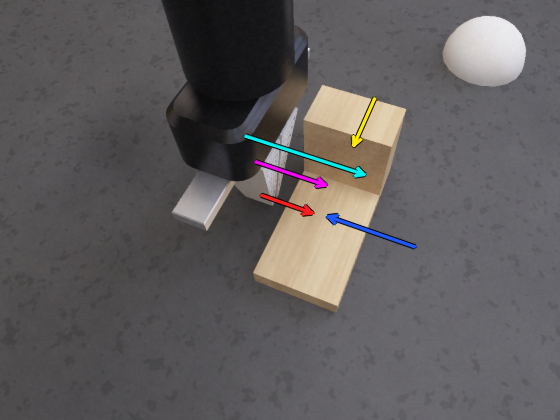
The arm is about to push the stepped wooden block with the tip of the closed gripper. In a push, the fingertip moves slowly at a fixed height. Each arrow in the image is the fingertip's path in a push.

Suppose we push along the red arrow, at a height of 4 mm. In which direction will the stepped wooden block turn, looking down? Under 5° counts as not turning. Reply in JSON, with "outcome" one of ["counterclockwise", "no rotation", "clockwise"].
{"outcome": "counterclockwise"}
